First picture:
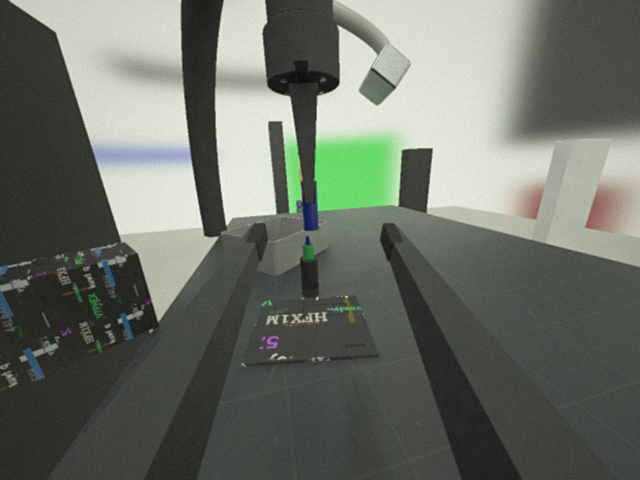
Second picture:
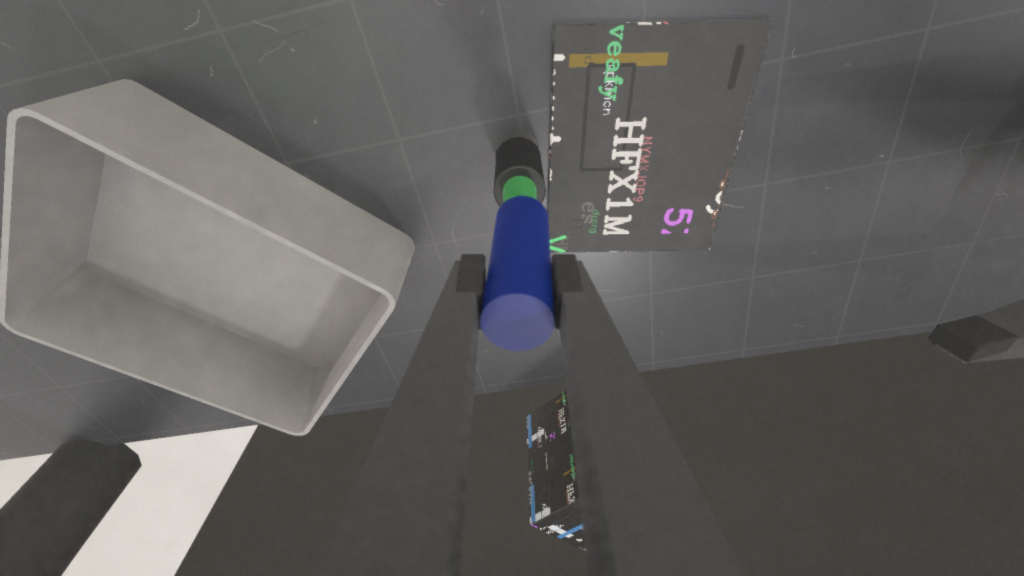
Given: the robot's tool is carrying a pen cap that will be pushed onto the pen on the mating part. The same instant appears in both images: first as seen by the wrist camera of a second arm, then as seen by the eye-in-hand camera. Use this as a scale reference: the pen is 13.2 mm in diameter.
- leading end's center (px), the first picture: (311, 229)
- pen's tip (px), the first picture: (307, 235)
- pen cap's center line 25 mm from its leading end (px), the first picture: (310, 206)
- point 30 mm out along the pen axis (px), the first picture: (305, 209)
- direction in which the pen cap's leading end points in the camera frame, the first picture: [0.04, 0.97, 0.25]
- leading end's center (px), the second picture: (522, 219)
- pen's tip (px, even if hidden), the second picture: (521, 222)
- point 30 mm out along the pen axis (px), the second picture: (523, 270)
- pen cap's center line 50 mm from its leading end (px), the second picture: (517, 317)
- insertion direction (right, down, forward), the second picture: [0.00, -0.58, 0.82]
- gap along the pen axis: 7.2 mm
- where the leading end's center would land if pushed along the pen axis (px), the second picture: (521, 209)
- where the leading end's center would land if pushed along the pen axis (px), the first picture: (311, 235)

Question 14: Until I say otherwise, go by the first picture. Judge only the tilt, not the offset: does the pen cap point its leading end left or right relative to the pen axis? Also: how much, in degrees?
0 degrees

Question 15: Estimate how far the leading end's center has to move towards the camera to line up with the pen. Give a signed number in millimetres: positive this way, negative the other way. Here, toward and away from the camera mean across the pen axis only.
-0.3

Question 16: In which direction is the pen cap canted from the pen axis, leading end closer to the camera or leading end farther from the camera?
closer
